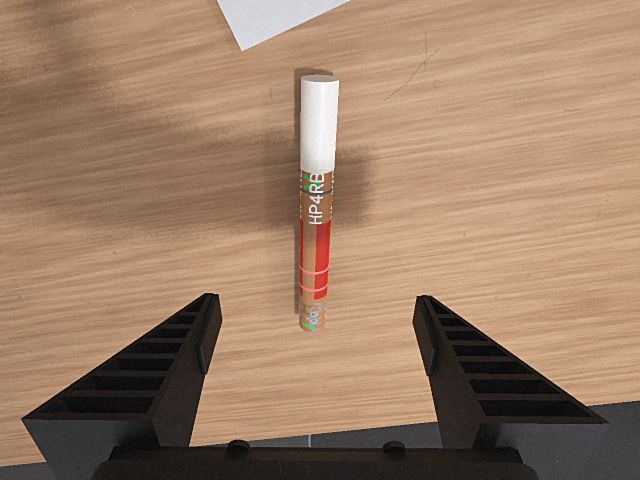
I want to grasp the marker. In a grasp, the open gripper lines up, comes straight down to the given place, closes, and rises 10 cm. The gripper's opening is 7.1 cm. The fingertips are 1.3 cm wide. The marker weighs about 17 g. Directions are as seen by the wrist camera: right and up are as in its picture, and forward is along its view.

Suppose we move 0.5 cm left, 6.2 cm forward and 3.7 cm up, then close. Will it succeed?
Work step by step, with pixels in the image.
Open fingertips: (240, 216) and (377, 218)
Their height above the table: 0.6 cm
Way in: clear.
The fingers overlap it by 1.0 cm from their tips.
Width at the pads: 1.5 cm
Once gripped, the pads press on it head-on.
Weight: about 17 g
Center of mass: (315, 221), 0.1 cm horizontally from the middle of where it's gripped
The pads can hold that.
Answer: Yes
